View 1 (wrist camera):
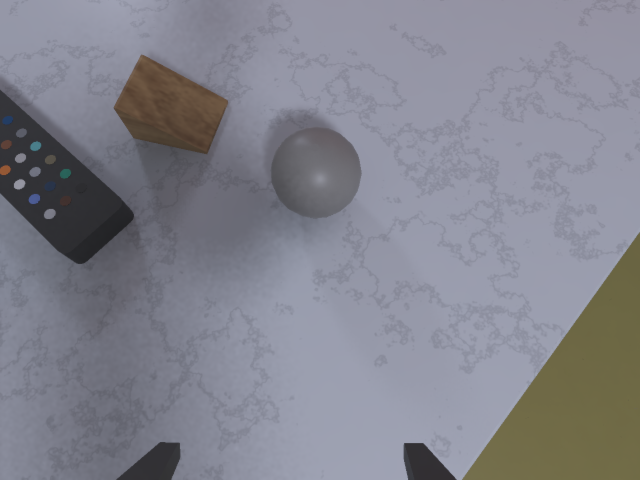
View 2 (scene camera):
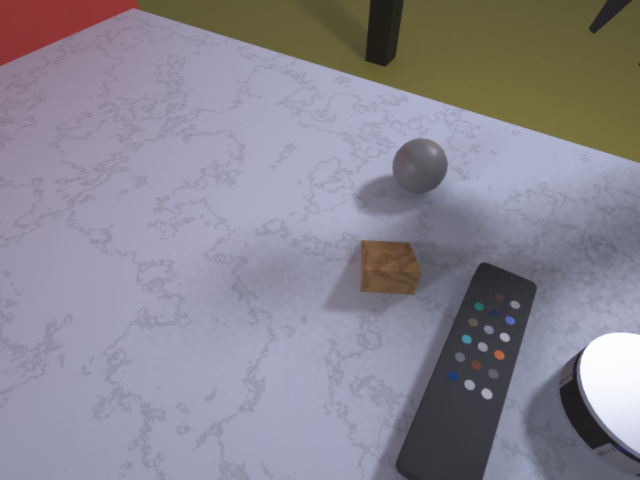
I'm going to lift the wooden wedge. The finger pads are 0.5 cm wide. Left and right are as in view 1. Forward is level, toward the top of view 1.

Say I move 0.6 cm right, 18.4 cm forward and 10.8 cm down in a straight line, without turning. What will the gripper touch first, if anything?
Nothing
